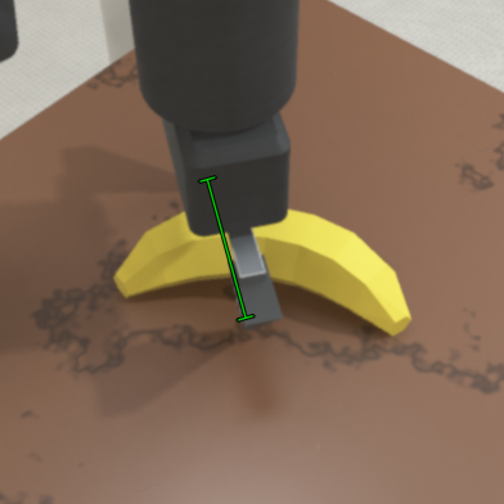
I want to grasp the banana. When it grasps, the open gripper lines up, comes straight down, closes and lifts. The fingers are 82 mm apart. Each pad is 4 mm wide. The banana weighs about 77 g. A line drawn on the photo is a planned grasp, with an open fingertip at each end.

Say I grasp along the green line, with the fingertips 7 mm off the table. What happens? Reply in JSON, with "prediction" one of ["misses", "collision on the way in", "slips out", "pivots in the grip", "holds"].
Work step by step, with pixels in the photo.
Open fingertips: (207, 179) and (245, 318)
Way in: clear.
The fingers overlap it by 23 mm from their tips.
Width at the pads: 36 mm
Once gripped, the pads press on it about 15° from head-on.
Weight: about 77 g
Center of mass: (266, 255), 17 mm horizontally from the middle of where it's gripped
The pads can hold that.
Answer: {"prediction": "holds"}
